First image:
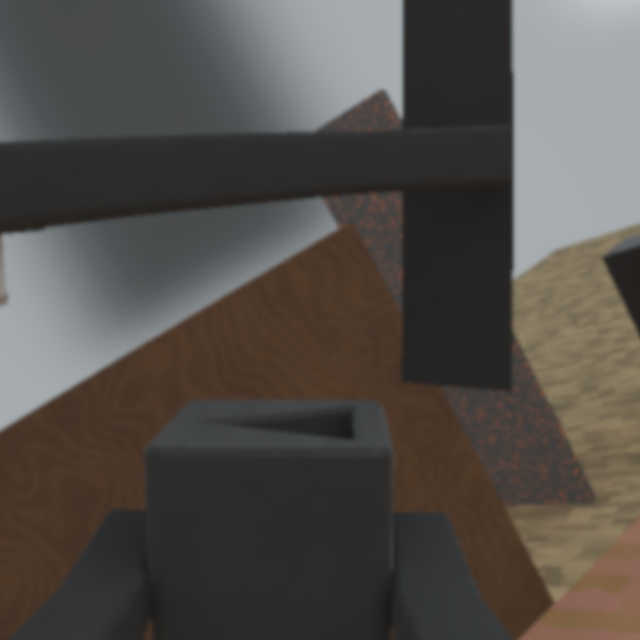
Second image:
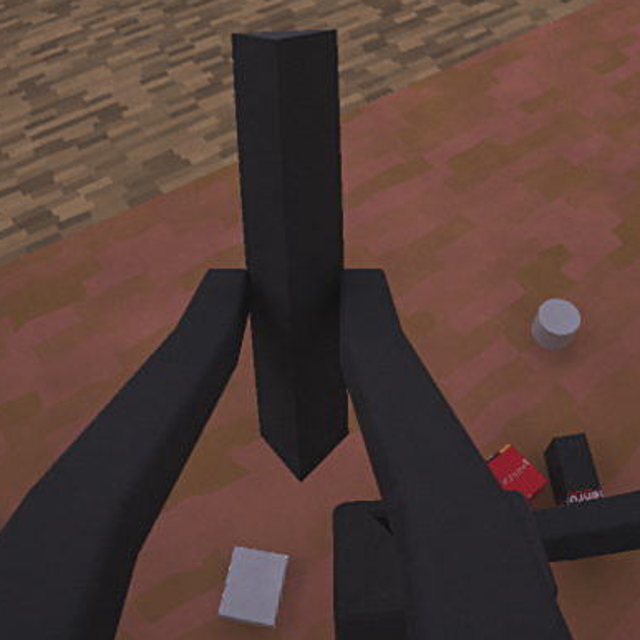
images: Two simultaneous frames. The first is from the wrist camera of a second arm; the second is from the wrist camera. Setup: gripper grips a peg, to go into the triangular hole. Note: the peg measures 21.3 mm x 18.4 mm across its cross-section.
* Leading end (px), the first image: (469, 382)
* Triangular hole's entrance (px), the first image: (303, 421)
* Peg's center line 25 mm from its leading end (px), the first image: (470, 243)
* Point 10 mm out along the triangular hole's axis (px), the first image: (303, 356)
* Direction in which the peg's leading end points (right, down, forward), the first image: [0.00, 1.00, 0.09]
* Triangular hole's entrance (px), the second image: (439, 533)
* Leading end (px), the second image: (303, 450)
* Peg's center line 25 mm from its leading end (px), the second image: (297, 359)
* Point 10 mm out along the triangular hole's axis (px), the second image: (441, 498)
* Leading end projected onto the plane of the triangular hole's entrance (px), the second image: (303, 456)
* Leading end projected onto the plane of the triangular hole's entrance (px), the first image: (469, 392)
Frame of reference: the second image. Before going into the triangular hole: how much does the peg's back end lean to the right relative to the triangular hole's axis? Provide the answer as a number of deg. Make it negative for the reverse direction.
0
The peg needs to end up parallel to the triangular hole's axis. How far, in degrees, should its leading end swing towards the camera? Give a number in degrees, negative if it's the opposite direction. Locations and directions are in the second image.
0
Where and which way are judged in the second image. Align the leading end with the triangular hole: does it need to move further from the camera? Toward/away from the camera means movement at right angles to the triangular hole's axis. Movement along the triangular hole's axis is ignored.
No
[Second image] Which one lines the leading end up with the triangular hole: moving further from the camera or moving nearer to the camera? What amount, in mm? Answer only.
28.0 mm nearer
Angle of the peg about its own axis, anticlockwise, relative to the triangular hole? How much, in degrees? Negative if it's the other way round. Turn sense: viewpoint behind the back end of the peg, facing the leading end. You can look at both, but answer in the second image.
-1
